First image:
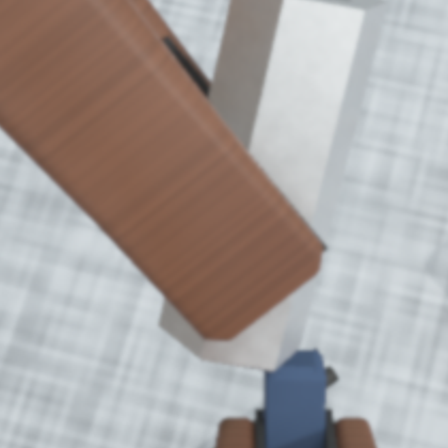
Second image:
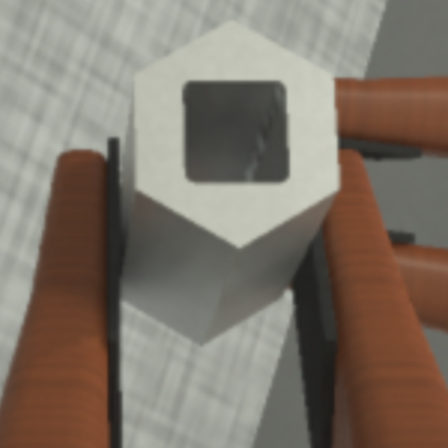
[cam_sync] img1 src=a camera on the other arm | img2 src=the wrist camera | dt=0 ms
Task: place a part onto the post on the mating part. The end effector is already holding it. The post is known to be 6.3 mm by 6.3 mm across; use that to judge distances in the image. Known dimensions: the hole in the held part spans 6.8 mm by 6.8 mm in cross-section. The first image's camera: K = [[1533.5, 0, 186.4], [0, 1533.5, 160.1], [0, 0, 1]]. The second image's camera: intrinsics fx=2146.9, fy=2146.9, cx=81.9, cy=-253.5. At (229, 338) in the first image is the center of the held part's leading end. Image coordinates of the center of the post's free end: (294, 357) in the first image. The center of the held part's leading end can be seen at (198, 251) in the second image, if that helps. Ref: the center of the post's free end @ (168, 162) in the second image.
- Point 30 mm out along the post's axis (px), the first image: (297, 78)
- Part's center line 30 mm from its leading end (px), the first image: (295, 59)
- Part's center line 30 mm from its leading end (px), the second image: (227, 158)
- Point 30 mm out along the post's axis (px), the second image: (178, 148)
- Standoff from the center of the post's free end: 4 mm
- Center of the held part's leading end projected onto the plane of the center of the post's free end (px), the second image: (196, 250)
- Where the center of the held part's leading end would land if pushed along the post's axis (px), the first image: (229, 370)
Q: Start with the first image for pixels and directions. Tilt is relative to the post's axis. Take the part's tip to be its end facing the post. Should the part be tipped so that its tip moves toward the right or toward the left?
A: Its tip should move toward the right.
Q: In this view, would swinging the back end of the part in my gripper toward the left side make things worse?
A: No
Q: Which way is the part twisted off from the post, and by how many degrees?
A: Counterclockwise, 7°
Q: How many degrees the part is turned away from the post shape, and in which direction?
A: 7° counterclockwise
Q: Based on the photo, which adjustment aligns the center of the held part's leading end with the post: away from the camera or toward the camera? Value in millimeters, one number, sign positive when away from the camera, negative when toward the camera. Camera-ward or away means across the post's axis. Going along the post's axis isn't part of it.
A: 3
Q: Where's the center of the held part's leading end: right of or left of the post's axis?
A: Left
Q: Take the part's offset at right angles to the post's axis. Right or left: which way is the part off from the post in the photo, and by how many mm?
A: Left, 7 mm
